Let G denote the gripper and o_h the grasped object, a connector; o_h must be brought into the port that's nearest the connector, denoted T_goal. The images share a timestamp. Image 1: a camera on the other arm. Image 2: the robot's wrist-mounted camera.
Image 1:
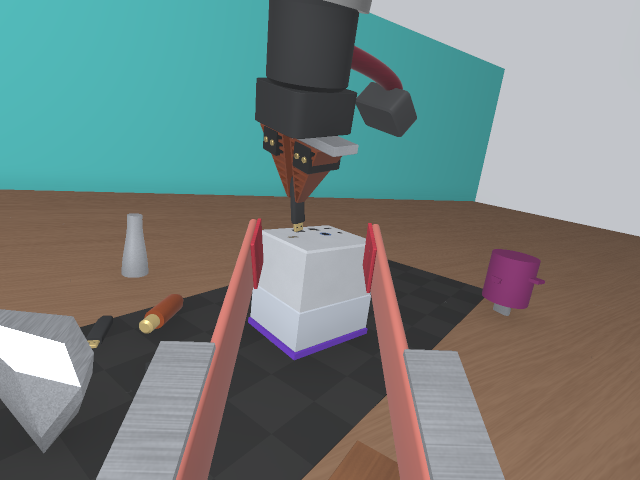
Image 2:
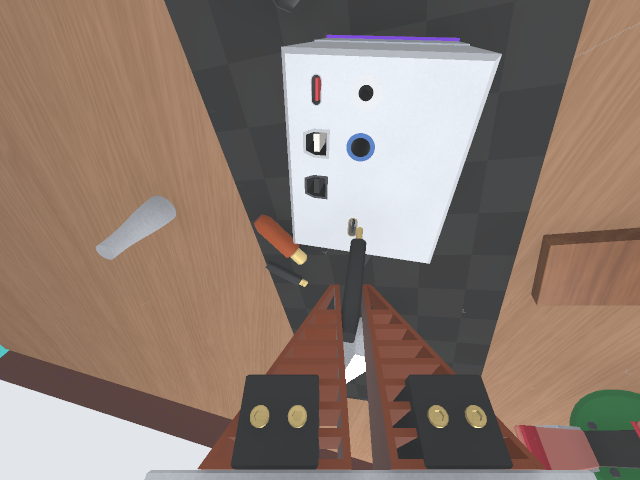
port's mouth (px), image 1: (293, 237)
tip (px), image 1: (298, 230)
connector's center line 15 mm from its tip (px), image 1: (297, 212)
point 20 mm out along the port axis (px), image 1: (295, 212)
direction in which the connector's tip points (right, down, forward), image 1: [0.01, 0.91, 0.41]
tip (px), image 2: (359, 233)
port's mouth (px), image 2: (352, 227)
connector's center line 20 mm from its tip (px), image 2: (354, 274)
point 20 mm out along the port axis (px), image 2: (345, 257)
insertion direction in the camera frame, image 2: [0.21, -0.59, 0.78]
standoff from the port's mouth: 6 mm
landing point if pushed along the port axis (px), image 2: (360, 225)
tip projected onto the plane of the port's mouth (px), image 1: (297, 237)

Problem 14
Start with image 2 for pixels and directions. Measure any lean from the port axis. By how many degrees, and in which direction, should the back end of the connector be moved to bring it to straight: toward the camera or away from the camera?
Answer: 11°, toward the camera

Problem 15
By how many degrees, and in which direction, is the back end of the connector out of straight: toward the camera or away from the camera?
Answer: 11°, away from the camera

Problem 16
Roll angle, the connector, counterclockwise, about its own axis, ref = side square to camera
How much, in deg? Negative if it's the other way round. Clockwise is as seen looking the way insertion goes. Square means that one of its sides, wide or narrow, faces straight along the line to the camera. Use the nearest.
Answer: -1

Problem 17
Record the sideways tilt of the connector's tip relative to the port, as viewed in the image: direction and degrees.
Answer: Left, 3°

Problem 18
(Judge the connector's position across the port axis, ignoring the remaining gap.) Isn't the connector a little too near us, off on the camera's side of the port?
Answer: Yes

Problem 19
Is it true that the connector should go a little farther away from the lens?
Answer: Yes
